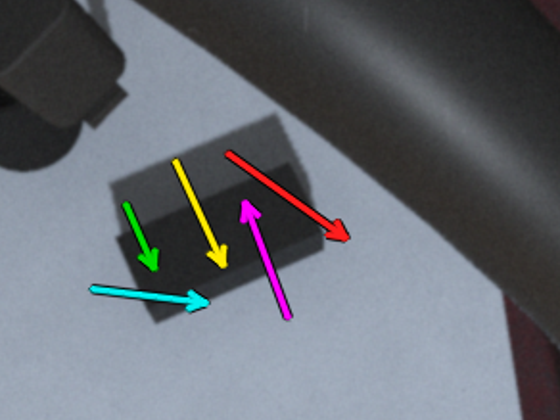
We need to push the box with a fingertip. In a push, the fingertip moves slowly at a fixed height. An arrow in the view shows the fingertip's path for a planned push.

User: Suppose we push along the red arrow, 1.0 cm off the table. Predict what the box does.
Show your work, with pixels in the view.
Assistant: The push goes from (228, 153) to (344, 237).
In the view, it goes mostly right.
The center of mass is at (222, 243). Projected to the push's height, it's at (223, 247).
The push's line passes above the center of mass.
Pushing right, above the center of mass, turns it clockwise.
Answer: It slides, and turns clockwise by about 45° (seen from above).
